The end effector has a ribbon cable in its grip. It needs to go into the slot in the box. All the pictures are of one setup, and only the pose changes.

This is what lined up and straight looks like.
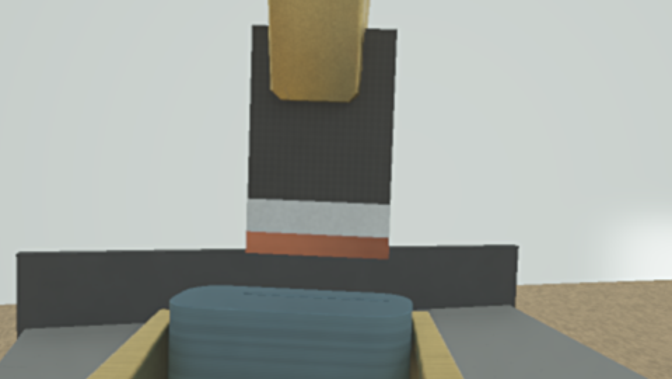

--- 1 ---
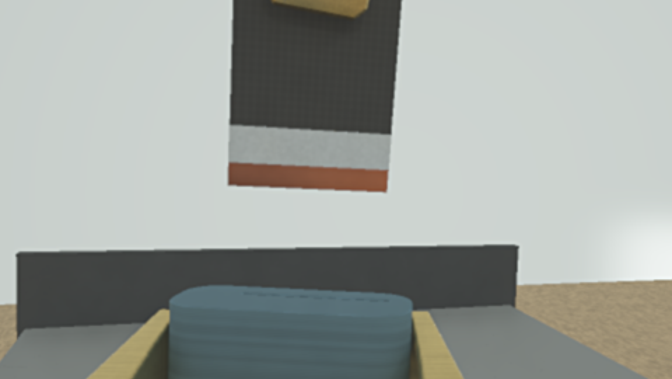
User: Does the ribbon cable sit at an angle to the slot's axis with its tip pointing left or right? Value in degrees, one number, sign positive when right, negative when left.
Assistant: -1
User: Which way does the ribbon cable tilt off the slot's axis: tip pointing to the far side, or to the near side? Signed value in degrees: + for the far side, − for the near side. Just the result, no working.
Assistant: 8
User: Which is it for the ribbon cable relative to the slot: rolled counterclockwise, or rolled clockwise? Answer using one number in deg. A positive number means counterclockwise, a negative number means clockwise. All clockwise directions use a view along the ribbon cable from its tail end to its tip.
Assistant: 13
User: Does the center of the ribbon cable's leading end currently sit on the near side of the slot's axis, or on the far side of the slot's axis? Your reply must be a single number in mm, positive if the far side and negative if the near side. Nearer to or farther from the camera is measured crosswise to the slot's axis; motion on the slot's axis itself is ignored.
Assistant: -10
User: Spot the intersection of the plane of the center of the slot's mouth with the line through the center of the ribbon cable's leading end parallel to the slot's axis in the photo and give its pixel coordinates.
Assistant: [305, 309]
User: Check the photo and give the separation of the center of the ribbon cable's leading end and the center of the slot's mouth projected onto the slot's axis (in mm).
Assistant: 21

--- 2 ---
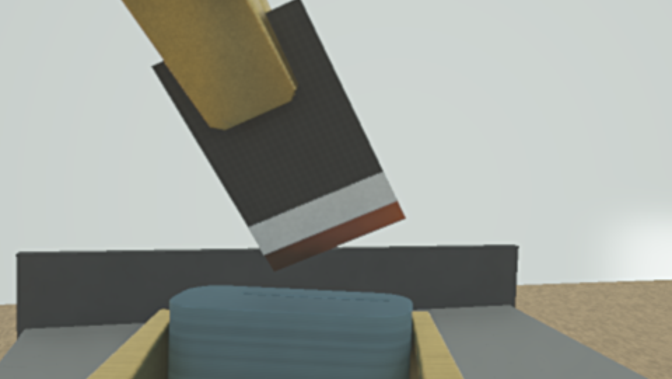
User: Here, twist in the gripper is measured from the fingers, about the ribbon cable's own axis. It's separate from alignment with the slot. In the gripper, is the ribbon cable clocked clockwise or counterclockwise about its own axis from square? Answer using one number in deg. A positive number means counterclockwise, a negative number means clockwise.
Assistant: 0
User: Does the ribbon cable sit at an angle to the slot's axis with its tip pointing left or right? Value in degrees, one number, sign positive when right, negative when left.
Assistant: 28
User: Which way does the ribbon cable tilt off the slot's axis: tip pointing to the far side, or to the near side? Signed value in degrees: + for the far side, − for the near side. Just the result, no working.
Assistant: 19
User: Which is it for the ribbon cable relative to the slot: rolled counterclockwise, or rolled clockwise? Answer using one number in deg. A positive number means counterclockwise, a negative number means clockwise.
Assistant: 0
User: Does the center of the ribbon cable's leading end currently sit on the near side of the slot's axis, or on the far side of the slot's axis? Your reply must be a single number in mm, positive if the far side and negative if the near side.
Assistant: -2
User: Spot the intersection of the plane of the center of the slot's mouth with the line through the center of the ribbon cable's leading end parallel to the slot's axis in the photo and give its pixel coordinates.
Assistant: [337, 299]
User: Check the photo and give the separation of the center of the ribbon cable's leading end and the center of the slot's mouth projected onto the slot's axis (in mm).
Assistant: 10

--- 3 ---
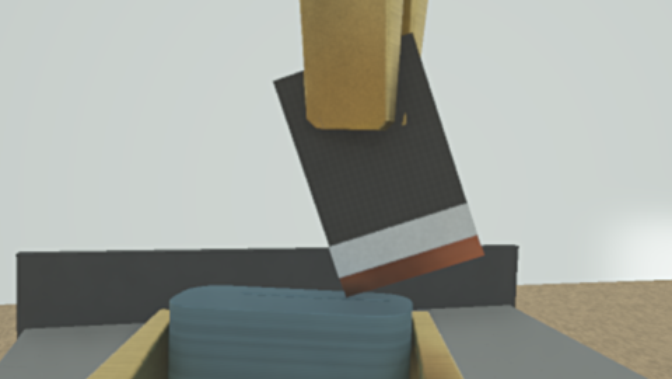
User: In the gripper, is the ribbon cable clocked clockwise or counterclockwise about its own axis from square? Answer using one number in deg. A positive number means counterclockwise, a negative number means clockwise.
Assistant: 17
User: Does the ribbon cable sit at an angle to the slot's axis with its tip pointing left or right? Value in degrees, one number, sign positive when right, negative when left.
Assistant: 21
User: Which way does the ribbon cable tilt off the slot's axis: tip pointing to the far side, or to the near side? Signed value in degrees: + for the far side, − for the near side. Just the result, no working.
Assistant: 1
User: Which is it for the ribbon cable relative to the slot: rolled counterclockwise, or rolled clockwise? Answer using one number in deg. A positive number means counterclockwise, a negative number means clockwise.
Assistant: -2
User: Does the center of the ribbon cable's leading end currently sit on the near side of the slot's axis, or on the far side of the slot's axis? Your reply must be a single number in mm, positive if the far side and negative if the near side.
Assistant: -2
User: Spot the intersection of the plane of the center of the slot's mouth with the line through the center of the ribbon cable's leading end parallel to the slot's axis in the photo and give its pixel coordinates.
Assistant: [413, 302]
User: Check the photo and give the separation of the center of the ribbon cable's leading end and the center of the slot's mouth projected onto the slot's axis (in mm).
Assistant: 5
